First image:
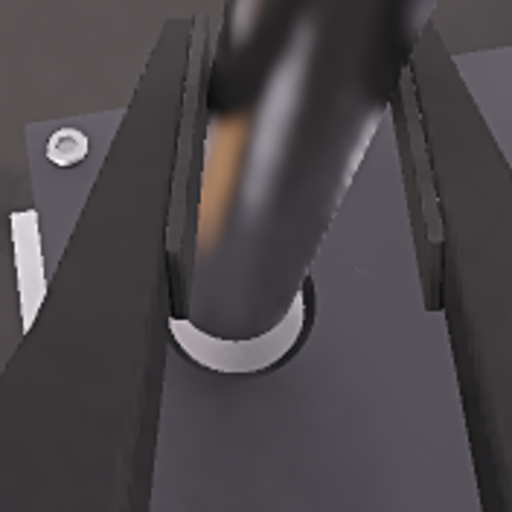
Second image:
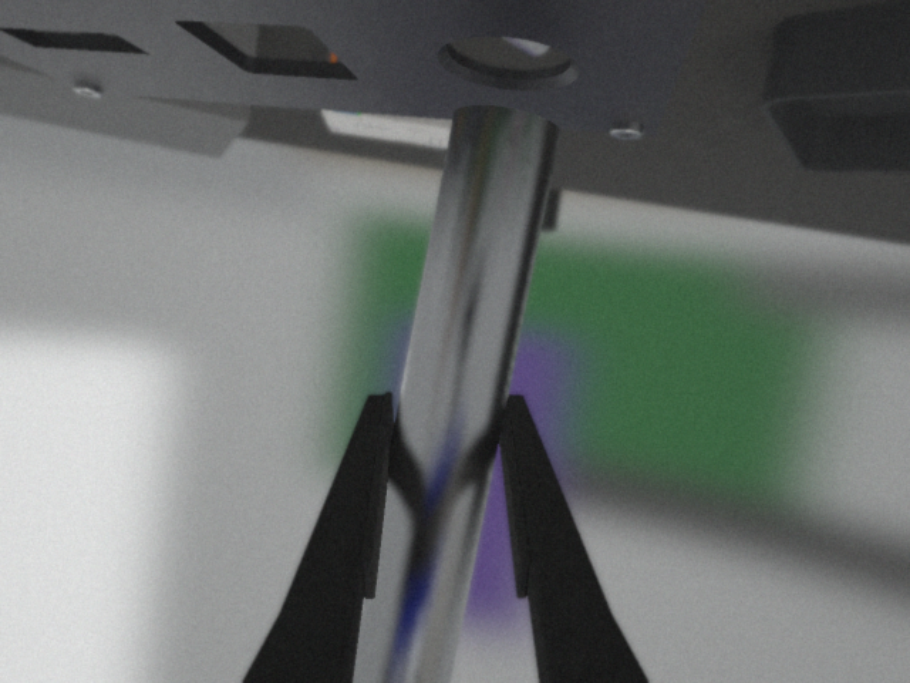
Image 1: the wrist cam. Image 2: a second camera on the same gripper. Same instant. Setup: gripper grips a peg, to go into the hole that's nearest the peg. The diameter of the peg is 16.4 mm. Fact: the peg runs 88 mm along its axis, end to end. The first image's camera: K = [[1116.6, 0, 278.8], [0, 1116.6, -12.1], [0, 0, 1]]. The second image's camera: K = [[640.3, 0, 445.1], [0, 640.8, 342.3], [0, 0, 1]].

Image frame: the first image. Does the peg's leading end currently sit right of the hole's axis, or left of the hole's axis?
left
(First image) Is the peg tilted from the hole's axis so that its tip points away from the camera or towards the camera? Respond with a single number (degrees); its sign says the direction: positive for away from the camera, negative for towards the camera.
0.7
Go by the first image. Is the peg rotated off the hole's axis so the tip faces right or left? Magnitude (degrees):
3.4° left
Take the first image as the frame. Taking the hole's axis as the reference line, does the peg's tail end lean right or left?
right
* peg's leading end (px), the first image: (233, 277)
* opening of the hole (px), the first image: (236, 299)
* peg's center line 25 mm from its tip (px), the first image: (261, 192)
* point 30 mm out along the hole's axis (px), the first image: (255, 199)
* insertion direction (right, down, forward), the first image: [-0.10, 0.60, 0.80]
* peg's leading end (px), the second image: (506, 125)
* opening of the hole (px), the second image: (507, 66)
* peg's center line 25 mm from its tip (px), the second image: (474, 288)
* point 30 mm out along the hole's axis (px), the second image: (480, 266)
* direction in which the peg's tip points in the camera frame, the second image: [0.19, -0.98, -0.06]
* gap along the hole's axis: 8.6 mm
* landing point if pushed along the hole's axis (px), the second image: (514, 66)
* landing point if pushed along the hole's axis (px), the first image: (229, 302)
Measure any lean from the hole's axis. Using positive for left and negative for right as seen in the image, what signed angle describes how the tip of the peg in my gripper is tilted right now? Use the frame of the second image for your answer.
-3.1°
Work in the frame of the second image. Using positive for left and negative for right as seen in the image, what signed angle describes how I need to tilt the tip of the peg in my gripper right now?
3.1°
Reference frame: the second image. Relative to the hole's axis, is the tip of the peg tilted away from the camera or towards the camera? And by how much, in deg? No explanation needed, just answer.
1.4° away
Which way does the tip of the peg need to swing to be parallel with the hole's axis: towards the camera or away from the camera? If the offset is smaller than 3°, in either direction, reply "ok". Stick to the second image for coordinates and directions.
ok
